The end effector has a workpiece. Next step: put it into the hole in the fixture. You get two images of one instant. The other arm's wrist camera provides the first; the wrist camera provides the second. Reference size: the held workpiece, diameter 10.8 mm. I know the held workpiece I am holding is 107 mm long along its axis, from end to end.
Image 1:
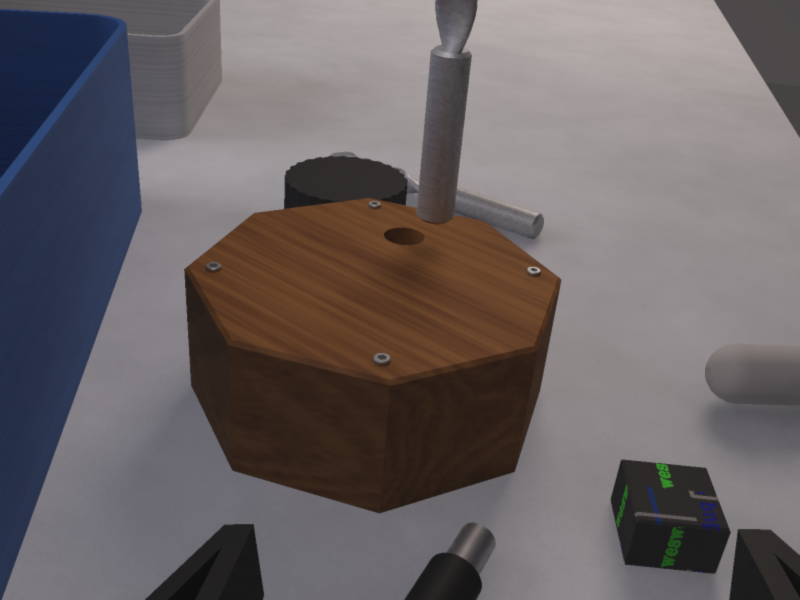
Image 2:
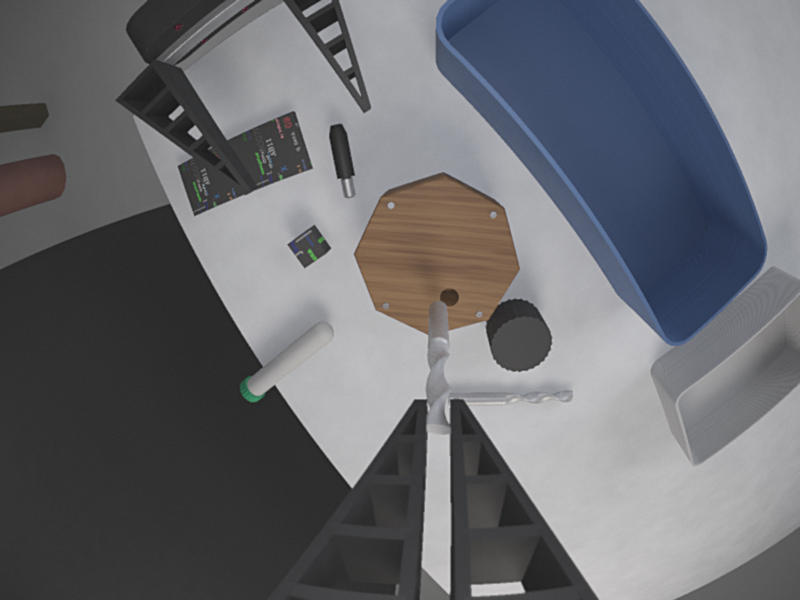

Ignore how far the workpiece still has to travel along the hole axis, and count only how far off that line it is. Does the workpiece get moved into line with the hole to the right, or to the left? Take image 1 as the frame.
left

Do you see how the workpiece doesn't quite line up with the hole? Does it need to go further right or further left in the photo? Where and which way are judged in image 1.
It needs to go further left.
